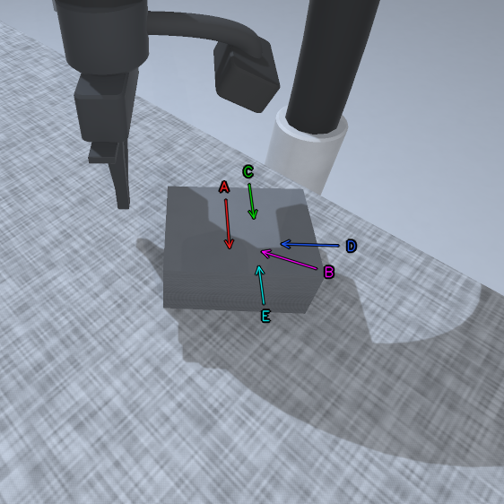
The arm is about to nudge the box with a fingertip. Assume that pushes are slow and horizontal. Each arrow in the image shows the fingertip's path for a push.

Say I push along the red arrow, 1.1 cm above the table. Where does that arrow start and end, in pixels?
From (225, 199) to (229, 247)

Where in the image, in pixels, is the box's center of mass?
(234, 247)

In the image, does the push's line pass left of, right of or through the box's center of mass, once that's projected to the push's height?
Through it

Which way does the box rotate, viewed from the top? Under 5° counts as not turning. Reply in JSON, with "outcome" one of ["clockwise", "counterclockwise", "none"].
{"outcome": "none"}
